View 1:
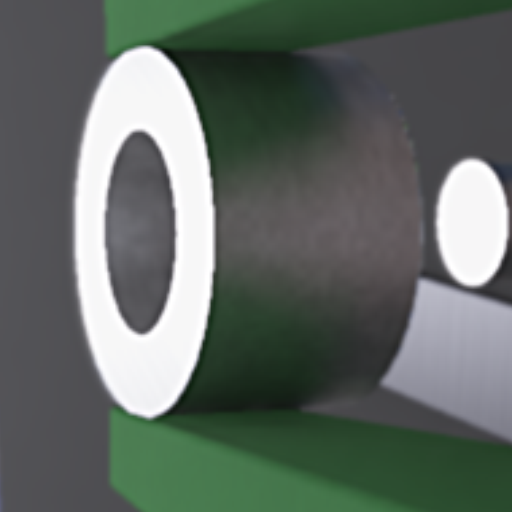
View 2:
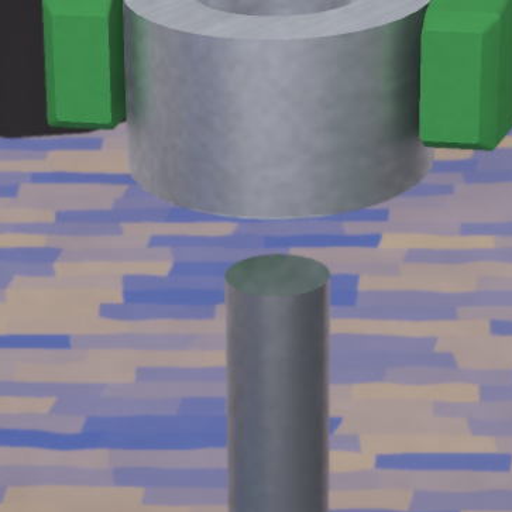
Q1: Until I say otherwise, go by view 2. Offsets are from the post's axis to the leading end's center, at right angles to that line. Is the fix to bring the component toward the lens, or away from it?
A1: Away from the lens, 0.8 mm.
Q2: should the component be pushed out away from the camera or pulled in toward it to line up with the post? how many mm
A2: pushed out away from the camera, 0.8 mm
